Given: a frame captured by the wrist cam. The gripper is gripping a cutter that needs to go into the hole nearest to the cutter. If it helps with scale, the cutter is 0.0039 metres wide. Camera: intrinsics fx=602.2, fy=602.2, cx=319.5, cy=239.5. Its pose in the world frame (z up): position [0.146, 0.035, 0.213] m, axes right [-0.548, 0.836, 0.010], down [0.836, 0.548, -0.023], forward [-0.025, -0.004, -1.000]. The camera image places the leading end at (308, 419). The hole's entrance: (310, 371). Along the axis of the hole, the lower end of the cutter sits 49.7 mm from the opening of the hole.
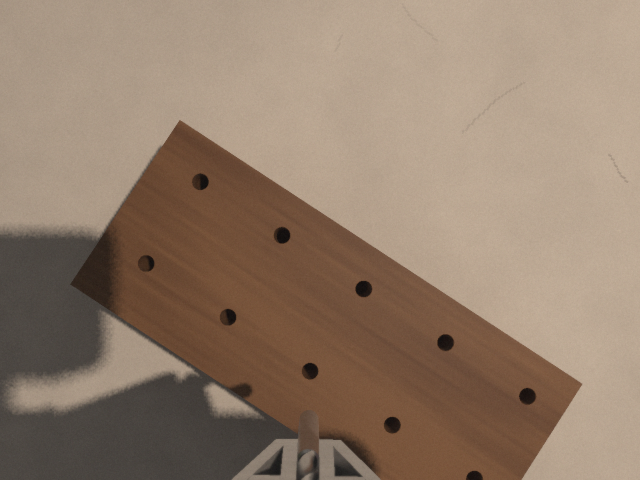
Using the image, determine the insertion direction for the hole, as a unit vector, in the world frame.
[0.00, 0.00, -1.00]
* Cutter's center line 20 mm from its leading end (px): (308, 451)

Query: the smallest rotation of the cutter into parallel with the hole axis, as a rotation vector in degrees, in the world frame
[0, 0, 0]

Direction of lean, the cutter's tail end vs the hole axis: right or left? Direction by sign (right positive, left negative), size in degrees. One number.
0

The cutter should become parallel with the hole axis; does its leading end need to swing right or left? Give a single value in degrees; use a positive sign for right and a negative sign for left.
0
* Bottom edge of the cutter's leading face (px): (308, 428)
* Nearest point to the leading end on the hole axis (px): (308, 419)

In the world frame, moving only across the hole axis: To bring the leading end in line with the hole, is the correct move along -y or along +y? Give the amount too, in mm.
0.1 mm -y
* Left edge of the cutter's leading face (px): (299, 419)
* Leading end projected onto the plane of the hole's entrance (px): (310, 371)
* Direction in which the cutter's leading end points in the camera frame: [-0.01, 0.02, 1.00]
